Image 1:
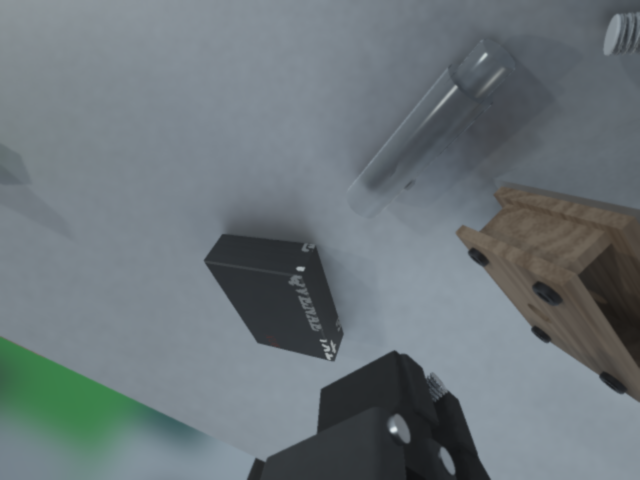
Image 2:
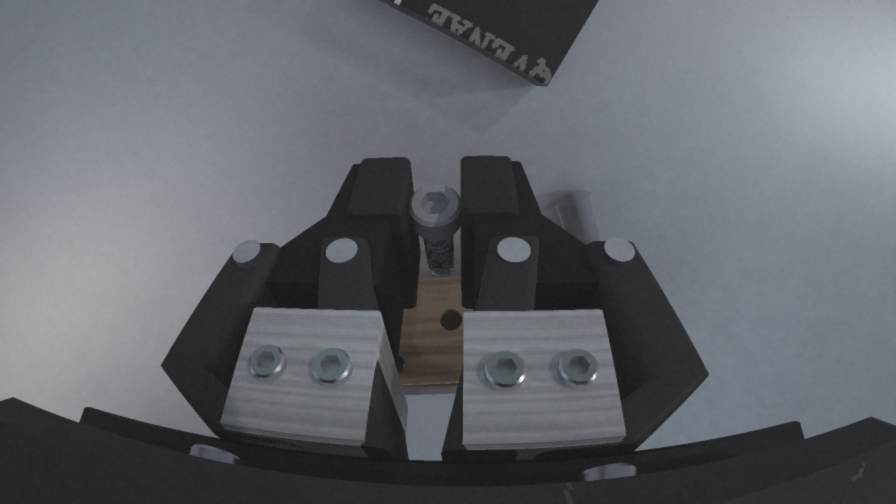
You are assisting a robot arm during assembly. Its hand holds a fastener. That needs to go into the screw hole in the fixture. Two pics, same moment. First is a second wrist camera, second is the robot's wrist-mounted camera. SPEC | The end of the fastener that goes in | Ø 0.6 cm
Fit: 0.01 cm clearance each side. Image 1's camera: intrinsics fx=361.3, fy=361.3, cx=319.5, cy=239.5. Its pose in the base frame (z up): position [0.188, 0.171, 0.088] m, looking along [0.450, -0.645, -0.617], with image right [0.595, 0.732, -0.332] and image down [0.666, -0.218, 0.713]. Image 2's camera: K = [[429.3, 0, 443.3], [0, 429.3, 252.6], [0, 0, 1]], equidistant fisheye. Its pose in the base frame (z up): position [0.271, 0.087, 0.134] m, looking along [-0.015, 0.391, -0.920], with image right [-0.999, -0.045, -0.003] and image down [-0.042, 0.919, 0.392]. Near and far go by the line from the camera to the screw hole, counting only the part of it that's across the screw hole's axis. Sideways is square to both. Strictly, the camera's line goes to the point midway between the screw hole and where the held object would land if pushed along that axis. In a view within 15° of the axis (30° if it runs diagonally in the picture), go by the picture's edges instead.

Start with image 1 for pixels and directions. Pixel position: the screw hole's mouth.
[539, 313]
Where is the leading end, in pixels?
[439, 381]
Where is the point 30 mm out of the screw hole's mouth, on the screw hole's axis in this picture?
[445, 402]
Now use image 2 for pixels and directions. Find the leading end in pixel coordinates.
[441, 264]
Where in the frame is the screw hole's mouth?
[450, 319]
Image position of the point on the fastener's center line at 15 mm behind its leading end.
[437, 228]
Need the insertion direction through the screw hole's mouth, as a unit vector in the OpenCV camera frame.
[0.05, 0.37, 0.93]
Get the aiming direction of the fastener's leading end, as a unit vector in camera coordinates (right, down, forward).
[0.04, 0.48, 0.88]
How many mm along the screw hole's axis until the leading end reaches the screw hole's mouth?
28.0 mm
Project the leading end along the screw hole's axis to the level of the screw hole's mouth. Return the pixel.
[446, 298]
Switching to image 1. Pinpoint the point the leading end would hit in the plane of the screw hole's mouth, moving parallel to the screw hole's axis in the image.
[521, 303]
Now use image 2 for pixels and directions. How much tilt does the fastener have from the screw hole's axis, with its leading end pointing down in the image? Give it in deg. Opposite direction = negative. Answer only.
7
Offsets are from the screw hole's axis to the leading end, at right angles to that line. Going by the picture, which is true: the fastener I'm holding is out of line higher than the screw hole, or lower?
higher
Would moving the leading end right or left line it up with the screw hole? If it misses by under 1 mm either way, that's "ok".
right
